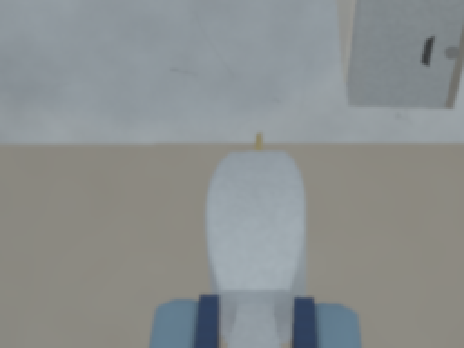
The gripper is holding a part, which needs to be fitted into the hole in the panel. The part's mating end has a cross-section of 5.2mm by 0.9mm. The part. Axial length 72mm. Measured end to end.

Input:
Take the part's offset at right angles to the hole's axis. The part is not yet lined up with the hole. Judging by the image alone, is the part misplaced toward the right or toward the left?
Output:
Toward the left

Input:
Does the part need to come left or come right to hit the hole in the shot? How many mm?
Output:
Right, 23 mm

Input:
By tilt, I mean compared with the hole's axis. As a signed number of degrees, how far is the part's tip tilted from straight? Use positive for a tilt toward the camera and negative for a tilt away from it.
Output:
-8.1°

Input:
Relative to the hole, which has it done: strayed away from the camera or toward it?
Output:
toward
